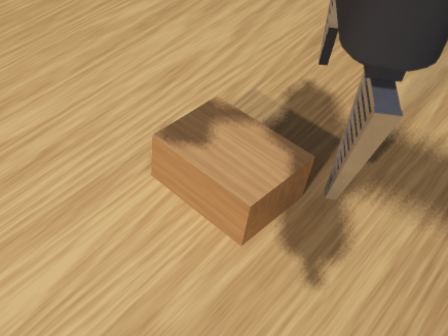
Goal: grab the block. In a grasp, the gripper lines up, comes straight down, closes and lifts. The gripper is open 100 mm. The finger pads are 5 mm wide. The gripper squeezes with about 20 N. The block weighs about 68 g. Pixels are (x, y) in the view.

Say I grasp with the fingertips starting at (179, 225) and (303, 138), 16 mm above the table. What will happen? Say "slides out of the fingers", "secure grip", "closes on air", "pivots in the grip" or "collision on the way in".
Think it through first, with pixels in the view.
Way in: clear.
The fingers overlap it by 16 mm from their tips.
Width at the pads: 51 mm
Once gripped, the pads press on it head-on.
Weight: about 68 g
Center of mass: (228, 166), 13 mm horizontally from the middle of where it's gripped
The pads can hold that.
Answer: secure grip
